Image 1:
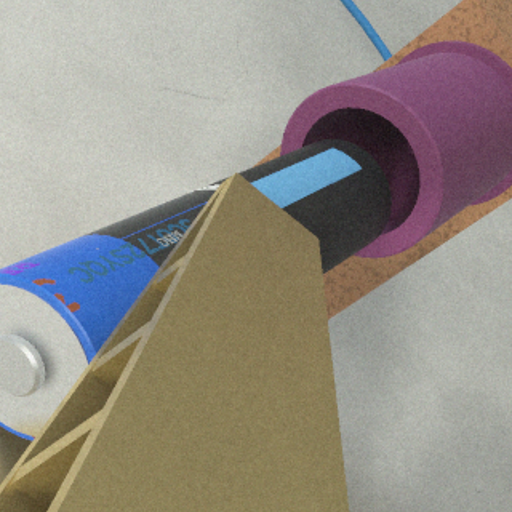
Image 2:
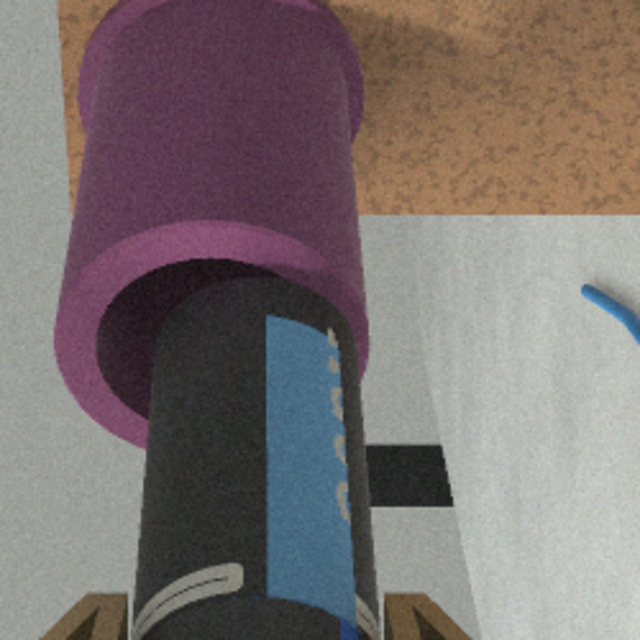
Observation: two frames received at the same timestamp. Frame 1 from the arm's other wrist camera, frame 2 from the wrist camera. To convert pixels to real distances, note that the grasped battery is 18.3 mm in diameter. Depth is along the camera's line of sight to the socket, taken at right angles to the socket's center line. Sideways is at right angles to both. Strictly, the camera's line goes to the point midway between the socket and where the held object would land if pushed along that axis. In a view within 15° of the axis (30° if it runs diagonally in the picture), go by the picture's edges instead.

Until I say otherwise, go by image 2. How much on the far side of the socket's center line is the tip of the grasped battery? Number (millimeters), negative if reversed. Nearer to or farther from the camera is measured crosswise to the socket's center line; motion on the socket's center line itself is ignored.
-1.2
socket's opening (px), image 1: [358, 173]
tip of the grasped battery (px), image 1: [340, 194]
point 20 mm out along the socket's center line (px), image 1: [292, 206]
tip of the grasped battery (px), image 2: [256, 353]
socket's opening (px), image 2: [211, 349]
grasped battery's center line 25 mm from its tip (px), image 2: [256, 592]
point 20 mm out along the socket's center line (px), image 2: [205, 530]
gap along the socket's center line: 1.7 mm
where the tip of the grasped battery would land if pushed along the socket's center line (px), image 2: [256, 340]
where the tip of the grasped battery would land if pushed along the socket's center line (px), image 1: [345, 191]

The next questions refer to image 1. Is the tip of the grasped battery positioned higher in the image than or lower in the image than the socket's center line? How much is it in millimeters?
lower, 1.6 mm

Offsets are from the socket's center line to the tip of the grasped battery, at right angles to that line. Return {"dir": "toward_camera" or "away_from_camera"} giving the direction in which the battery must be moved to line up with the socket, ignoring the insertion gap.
{"dir": "toward_camera"}

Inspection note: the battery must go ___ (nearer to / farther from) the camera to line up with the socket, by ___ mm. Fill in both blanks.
Nearer to, 3.9 mm

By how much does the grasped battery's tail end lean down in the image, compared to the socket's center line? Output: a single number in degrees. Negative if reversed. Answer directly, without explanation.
0
